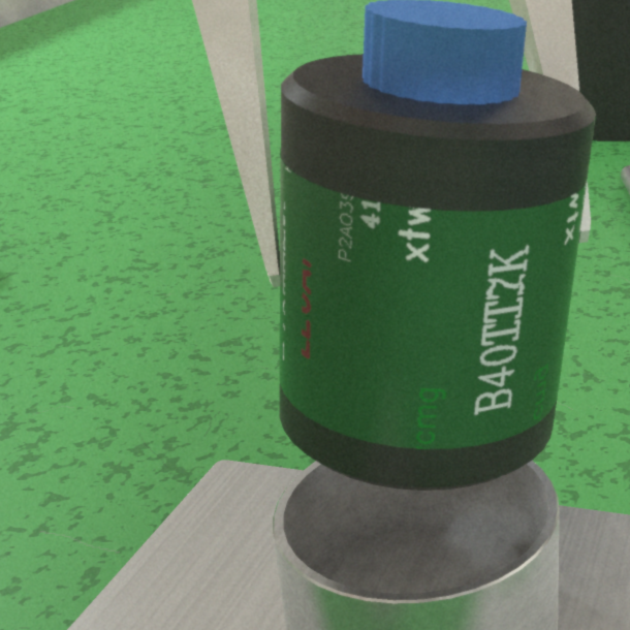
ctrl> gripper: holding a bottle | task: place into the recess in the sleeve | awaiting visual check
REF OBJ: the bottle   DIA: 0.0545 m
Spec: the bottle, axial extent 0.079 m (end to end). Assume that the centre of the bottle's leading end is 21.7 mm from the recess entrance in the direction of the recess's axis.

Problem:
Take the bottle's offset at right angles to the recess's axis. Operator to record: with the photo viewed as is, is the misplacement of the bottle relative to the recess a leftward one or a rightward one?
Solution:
Rightward
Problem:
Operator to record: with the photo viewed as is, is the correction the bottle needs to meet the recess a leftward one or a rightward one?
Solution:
Leftward
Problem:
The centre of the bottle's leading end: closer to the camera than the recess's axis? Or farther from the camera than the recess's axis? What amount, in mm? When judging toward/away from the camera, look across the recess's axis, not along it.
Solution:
Closer, 1 mm
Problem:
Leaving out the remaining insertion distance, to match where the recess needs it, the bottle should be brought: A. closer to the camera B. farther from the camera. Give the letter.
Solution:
B
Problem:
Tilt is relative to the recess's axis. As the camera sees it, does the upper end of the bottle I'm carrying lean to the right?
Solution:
Yes
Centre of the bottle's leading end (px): [417, 418]
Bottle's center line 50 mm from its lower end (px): [434, 180]
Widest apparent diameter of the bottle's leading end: 252 px
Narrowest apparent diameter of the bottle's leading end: 129 px
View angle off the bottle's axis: 59°
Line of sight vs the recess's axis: 54°
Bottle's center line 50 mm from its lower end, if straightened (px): [403, 180]
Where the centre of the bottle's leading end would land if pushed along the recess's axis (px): [423, 506]
